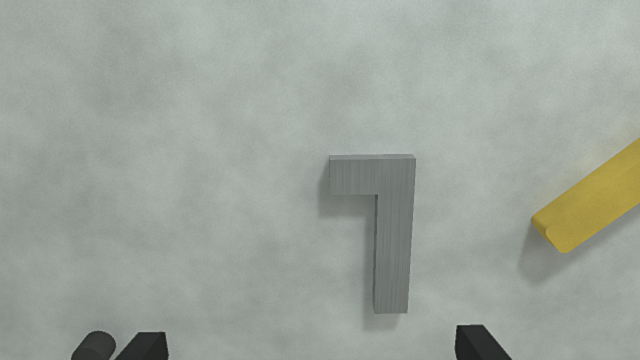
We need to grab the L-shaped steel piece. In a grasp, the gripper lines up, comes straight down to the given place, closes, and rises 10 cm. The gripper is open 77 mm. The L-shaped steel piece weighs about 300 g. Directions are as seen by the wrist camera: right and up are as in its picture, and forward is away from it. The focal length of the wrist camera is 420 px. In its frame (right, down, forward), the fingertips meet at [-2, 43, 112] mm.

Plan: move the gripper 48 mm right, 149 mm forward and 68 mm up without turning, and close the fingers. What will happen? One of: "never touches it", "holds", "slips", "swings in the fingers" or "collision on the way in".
never touches it

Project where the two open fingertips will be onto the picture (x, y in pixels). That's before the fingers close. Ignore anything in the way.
[331, 140] and [455, 137]

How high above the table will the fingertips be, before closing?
5 mm

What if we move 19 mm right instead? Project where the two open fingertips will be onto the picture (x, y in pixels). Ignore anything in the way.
[237, 343] and [525, 337]

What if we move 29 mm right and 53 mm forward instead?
[290, 290] and [485, 286]

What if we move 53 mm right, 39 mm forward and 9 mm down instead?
[354, 325] and [568, 320]

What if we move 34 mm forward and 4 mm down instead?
[202, 315] and [423, 310]

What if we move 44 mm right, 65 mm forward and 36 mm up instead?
[328, 197] and [511, 193]
